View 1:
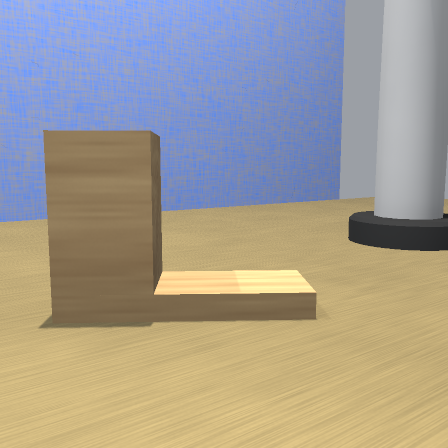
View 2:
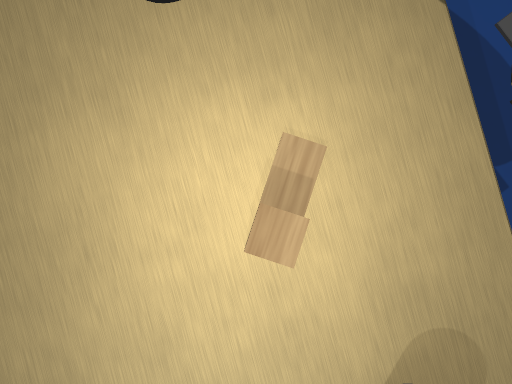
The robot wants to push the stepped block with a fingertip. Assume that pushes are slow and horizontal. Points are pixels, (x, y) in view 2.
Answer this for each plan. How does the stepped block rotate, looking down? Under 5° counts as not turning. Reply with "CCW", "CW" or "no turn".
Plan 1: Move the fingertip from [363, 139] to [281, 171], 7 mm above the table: CCW
